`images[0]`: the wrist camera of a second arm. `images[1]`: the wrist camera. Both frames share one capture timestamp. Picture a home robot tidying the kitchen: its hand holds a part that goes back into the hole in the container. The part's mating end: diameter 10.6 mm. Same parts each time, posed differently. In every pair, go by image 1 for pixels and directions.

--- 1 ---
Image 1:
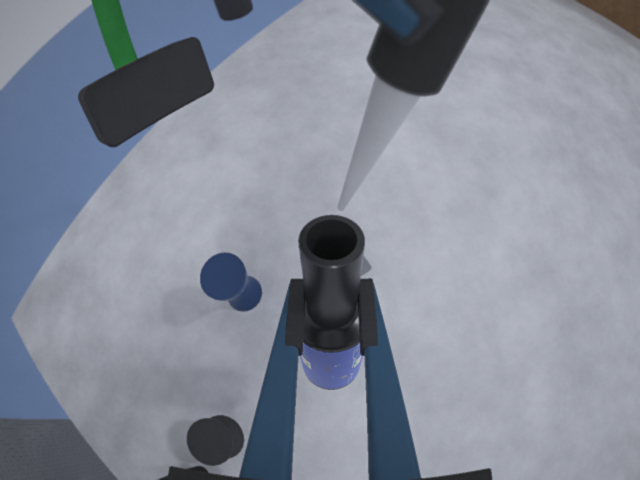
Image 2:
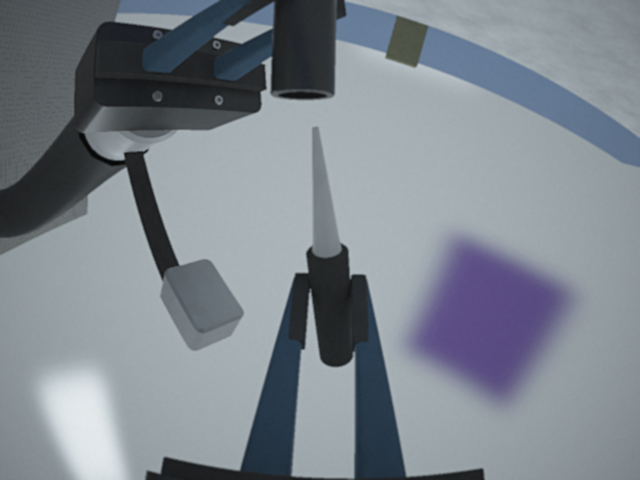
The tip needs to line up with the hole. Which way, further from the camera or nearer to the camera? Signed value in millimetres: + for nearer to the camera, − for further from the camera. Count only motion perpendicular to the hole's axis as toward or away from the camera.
3.4
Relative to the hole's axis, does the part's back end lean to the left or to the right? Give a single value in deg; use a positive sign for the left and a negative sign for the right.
-15

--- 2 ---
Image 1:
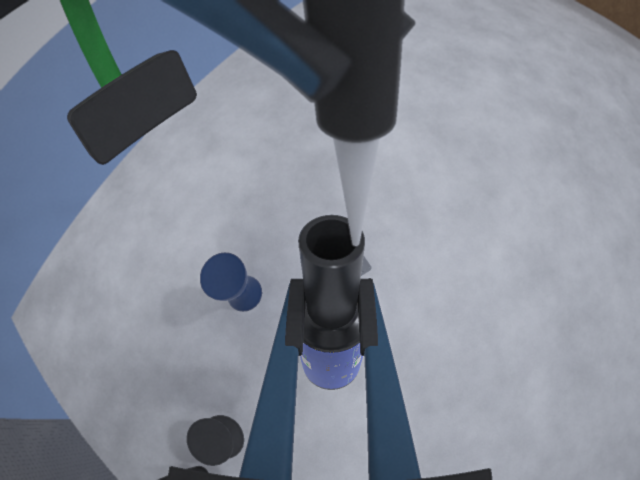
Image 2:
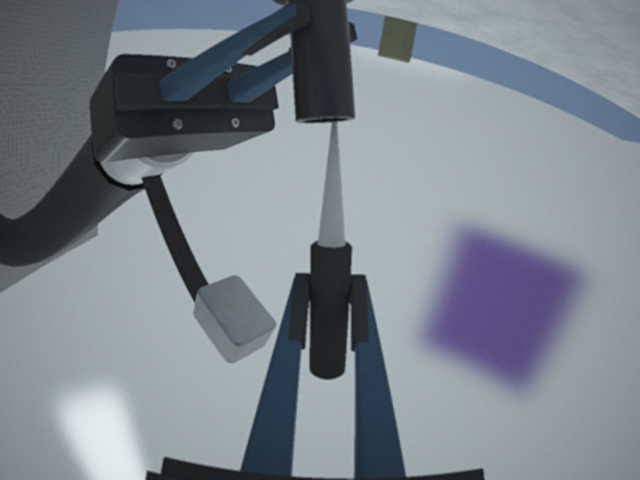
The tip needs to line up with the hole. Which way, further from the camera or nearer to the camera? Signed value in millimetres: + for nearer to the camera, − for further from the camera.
-1.3
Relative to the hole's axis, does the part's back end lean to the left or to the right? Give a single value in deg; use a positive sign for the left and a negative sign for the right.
3

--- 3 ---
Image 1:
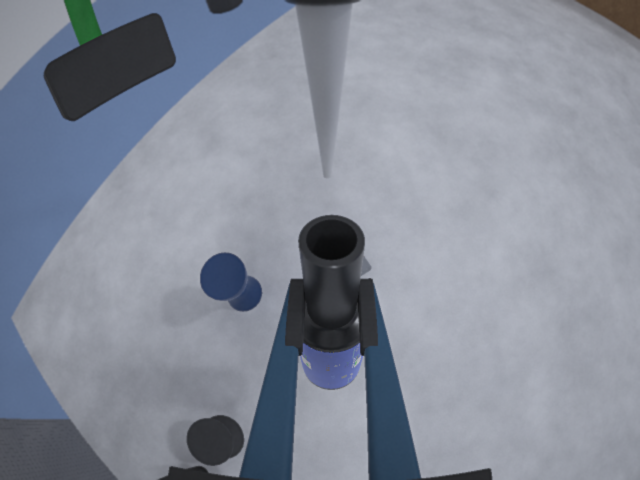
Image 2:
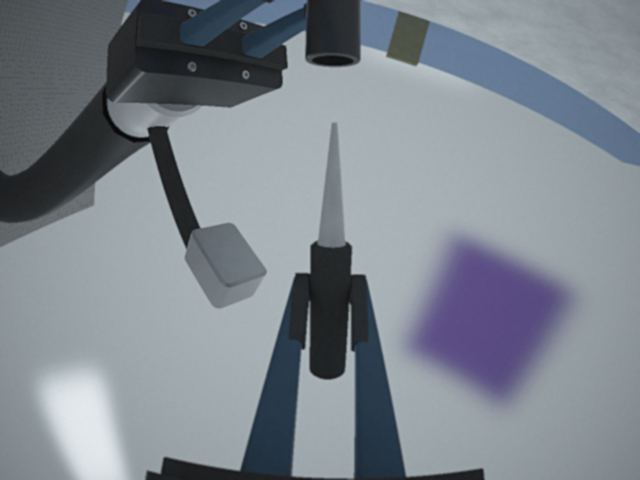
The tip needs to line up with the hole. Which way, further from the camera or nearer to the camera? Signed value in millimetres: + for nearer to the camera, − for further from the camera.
2.1
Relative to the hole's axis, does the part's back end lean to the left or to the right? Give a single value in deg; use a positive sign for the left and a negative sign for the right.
0

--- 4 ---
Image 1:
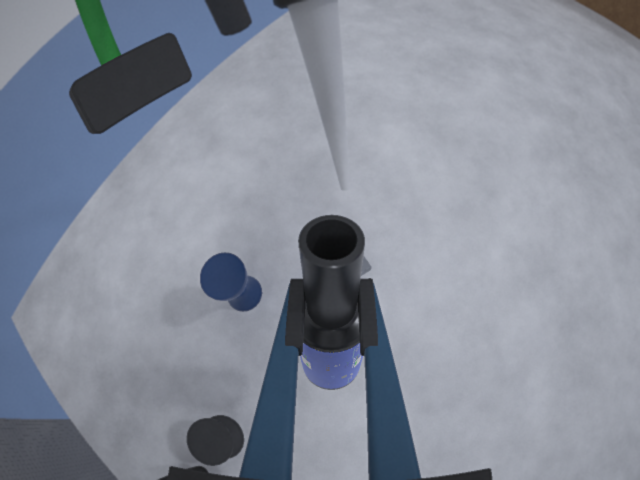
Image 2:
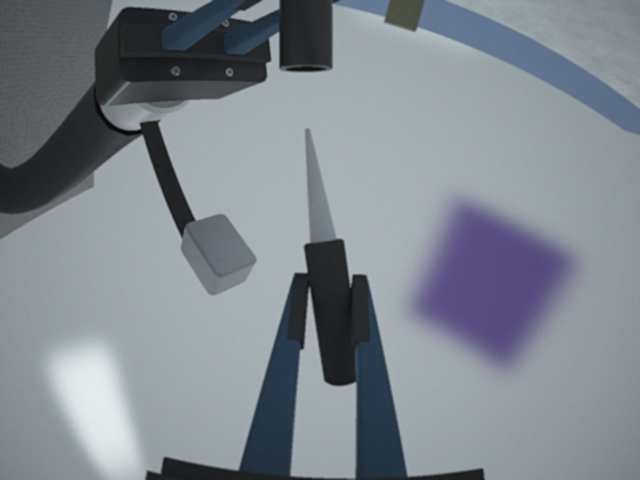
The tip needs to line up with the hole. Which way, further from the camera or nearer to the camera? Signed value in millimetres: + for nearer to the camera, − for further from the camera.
-2.4
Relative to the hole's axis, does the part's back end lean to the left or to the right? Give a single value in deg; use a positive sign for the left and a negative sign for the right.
9

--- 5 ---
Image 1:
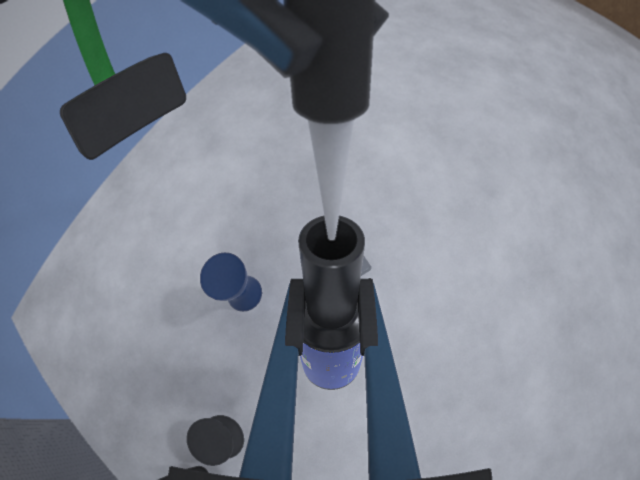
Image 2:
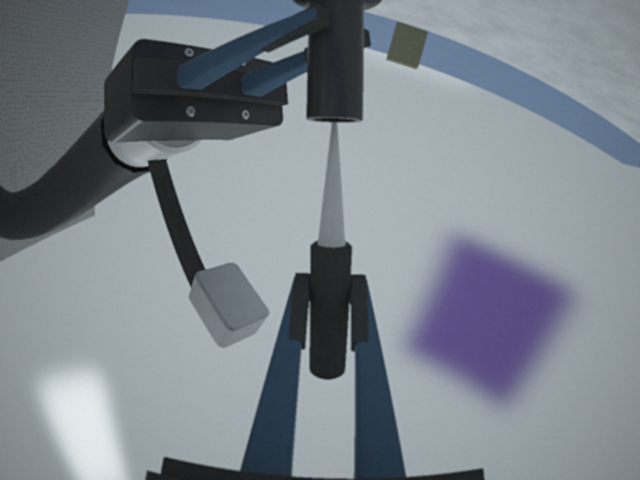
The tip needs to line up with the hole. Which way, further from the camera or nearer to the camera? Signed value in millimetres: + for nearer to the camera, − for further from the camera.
0.0
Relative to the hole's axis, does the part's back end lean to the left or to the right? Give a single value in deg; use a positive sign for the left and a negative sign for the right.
0
